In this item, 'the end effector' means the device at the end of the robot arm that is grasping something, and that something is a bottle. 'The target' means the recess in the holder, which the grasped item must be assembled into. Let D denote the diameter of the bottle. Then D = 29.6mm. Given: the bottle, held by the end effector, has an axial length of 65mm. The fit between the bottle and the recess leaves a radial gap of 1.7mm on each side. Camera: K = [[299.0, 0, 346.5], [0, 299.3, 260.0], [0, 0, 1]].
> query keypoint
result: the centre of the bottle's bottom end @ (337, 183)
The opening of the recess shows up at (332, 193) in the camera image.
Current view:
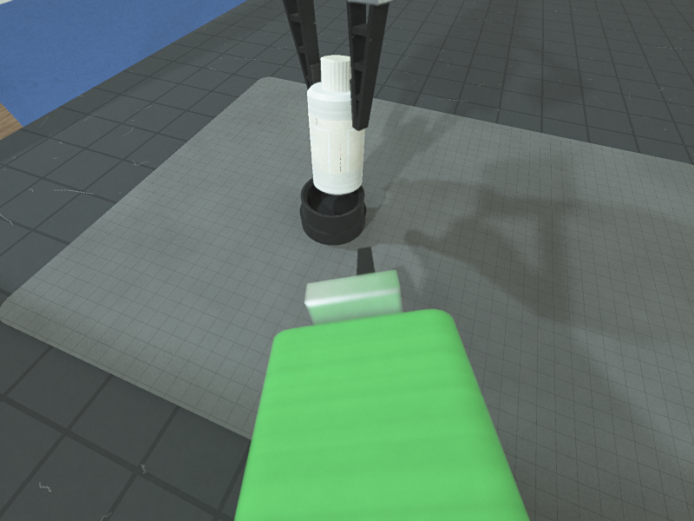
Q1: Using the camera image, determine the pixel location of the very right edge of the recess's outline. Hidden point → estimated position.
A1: (359, 193)

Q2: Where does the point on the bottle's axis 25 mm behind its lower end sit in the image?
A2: (337, 143)

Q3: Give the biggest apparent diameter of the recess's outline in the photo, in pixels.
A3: 53

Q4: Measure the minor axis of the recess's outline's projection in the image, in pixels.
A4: 37

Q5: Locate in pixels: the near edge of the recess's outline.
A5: (333, 213)

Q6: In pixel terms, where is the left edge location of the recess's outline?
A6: (306, 194)

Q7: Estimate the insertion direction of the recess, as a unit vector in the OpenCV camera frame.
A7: [-0.02, 0.57, 0.82]

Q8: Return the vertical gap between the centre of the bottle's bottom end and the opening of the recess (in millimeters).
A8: 4.7

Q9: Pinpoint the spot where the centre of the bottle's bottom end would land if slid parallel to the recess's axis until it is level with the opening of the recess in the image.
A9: (337, 189)

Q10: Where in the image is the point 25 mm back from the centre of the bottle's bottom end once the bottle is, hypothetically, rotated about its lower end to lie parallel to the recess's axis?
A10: (337, 148)

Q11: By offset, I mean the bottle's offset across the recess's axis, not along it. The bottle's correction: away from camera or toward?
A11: Toward the camera.

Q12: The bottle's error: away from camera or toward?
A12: Away from the camera.

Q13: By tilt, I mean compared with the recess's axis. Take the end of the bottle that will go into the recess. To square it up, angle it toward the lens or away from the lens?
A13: Away from the lens
